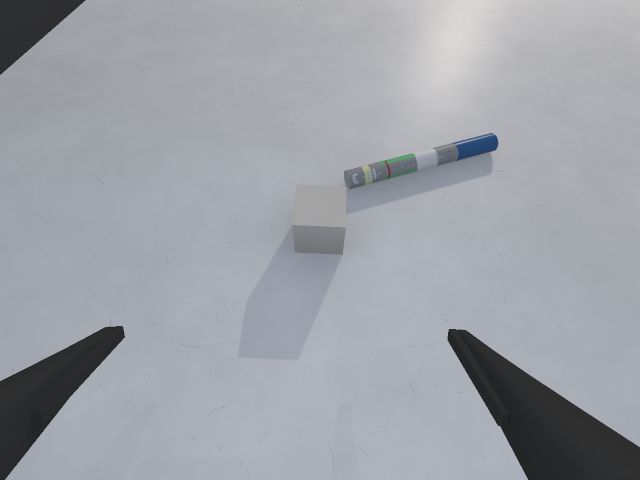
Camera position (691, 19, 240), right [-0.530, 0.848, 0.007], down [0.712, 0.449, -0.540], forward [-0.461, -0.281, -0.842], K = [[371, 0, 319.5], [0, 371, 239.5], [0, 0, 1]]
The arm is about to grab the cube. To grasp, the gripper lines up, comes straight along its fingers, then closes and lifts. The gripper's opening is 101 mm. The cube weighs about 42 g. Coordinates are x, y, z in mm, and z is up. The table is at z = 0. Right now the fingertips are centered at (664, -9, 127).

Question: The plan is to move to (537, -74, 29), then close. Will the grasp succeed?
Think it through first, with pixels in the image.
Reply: Open fingertips: (253, 188) and (389, 189)
Their height above the table: 29 mm
Way in: clear.
The fingers overlap it by 13 mm from their tips.
Width at the pads: 35 mm
Once gripped, the pads press on it head-on.
Weight: about 42 g
Center of mass: (320, 220)
The pads can hold that.
Answer: Yes
